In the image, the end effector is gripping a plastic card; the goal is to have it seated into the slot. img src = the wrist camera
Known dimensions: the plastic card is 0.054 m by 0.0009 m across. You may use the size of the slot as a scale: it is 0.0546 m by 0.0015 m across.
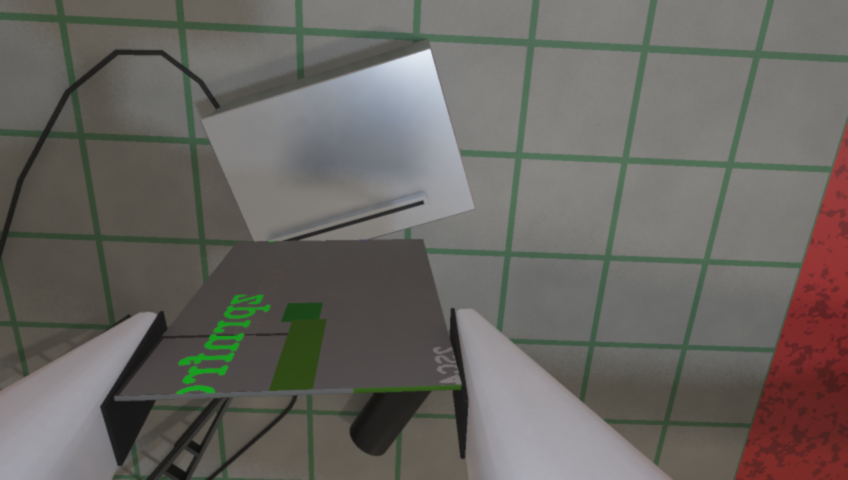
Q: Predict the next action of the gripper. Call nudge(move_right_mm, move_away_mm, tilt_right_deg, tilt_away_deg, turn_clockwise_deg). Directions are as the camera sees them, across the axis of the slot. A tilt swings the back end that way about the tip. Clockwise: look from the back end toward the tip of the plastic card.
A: nudge(3.0, 4.4, -1, 7, -17)
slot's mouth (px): (346, 224)
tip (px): (331, 241)
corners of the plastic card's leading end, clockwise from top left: (242, 241), (418, 238), (418, 241), (242, 244)
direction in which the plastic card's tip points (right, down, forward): [-0.07, -0.28, 0.96]
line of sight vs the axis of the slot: 22°
